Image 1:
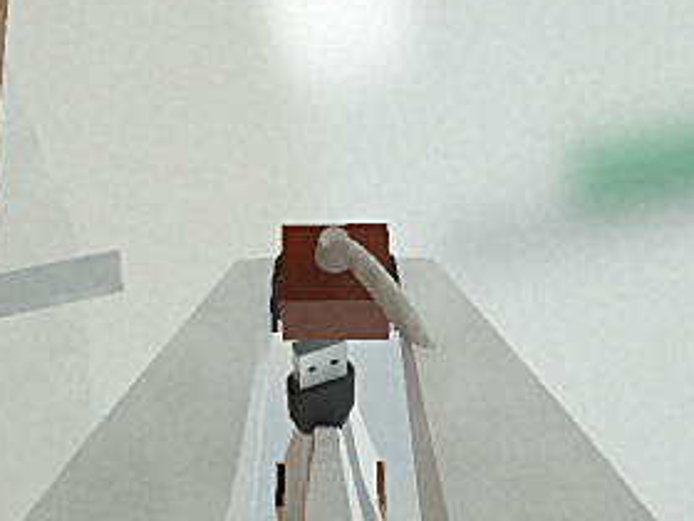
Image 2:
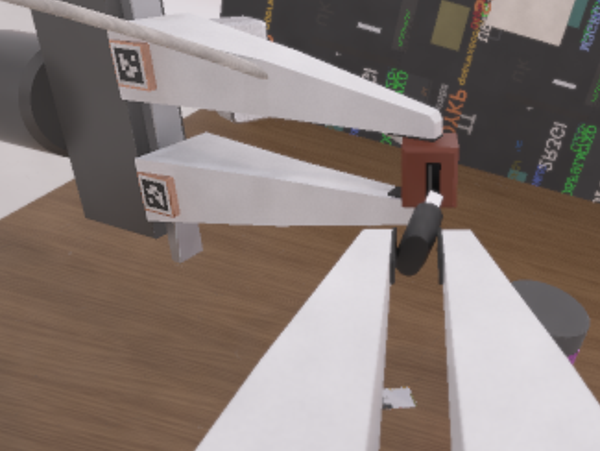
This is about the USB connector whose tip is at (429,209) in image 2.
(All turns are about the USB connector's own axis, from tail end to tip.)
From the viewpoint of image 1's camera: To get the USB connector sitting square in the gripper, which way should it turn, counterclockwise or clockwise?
Clockwise
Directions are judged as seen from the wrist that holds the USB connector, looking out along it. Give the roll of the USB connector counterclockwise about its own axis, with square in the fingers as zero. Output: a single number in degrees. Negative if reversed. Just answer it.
-21
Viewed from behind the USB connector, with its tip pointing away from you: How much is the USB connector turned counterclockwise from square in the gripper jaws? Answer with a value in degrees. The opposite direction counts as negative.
-21
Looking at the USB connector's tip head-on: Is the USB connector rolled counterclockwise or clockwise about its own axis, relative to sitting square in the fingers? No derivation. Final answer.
Counterclockwise
